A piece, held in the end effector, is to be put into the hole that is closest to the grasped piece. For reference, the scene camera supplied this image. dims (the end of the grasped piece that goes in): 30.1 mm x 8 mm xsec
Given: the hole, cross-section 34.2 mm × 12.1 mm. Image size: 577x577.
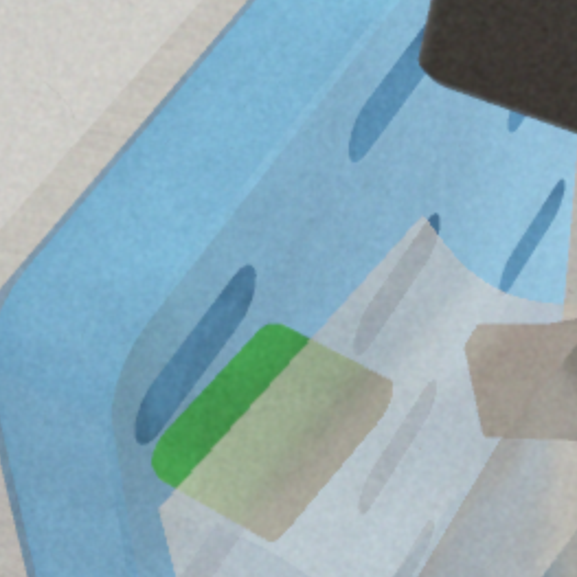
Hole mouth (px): (197, 352)
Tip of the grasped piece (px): (215, 396)
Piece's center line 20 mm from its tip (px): (328, 457)
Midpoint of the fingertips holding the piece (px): (398, 512)
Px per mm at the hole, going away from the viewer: 2.5
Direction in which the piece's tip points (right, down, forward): [-0.83, -0.38, 0.40]
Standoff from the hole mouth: 9.0 mm
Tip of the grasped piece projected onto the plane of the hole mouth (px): (162, 373)
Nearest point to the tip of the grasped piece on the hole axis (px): (249, 374)
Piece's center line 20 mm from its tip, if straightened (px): (338, 449)
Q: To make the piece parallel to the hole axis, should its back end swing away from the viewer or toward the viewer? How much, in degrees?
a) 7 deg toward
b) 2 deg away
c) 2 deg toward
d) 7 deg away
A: d
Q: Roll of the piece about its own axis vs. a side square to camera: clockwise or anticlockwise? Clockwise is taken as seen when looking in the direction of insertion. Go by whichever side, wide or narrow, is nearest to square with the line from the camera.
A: Clockwise
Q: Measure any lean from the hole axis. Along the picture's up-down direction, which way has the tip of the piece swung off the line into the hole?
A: Upward
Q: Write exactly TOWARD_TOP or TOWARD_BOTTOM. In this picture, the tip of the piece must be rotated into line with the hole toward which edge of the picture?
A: TOWARD_BOTTOM
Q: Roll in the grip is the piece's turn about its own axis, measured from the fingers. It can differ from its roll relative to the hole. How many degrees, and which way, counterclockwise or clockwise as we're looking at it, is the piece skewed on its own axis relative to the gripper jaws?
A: 18 degrees counterclockwise
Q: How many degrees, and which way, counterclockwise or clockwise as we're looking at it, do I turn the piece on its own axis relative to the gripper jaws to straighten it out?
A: 18 degrees clockwise
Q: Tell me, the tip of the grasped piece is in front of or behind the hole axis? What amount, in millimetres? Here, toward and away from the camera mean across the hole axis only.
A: 9.2 mm in front
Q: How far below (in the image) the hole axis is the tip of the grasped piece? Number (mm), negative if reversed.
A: 4.7
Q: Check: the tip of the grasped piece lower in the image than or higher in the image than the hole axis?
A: Lower
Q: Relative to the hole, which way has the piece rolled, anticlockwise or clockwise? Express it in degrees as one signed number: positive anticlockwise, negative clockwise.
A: 2
